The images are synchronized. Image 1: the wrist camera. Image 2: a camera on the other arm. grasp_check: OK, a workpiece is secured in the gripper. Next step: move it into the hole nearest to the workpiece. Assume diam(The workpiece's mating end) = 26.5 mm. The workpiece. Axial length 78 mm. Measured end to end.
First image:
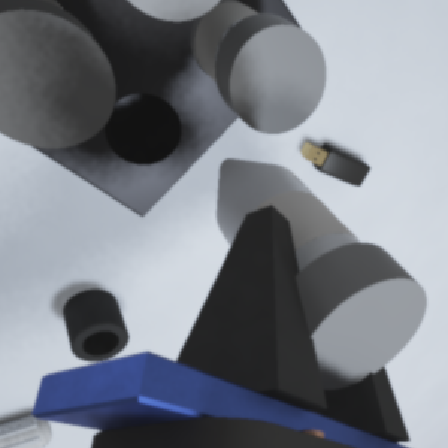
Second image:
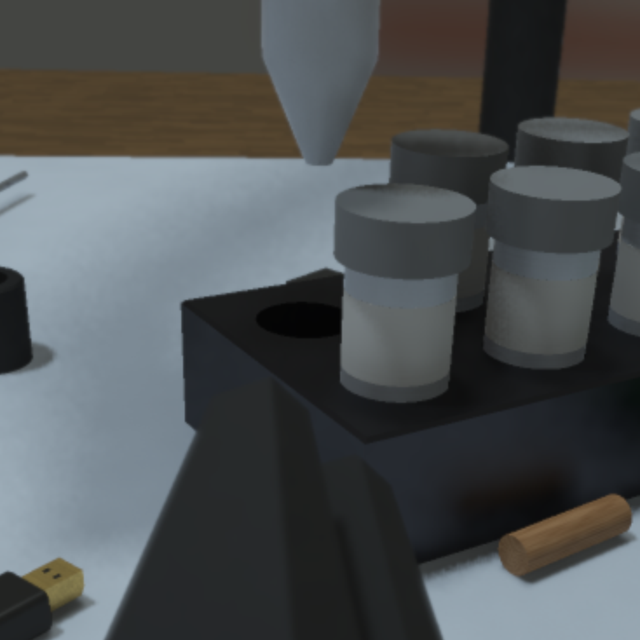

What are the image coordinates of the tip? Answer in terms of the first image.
(229, 167)

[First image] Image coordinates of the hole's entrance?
(144, 130)

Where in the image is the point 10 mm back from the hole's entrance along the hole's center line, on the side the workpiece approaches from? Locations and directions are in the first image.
(151, 142)

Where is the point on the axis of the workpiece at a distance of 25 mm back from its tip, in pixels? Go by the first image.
(262, 209)

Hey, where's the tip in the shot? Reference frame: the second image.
(319, 162)

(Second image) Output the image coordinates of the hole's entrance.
(305, 319)

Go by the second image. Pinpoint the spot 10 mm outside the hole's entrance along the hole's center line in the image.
(306, 284)

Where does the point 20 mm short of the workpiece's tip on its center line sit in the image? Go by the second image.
(319, 74)

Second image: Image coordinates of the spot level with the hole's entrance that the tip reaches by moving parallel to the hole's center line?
(314, 342)

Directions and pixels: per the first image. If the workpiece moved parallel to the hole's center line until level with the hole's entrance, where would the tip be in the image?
(184, 111)

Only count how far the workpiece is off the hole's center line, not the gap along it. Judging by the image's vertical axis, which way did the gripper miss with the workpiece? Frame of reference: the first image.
Up

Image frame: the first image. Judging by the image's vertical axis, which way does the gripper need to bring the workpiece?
Down

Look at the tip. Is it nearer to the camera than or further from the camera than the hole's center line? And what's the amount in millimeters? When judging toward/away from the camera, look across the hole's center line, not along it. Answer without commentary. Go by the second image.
16 mm nearer

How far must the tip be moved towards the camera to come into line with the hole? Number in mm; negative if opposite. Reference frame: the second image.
-16
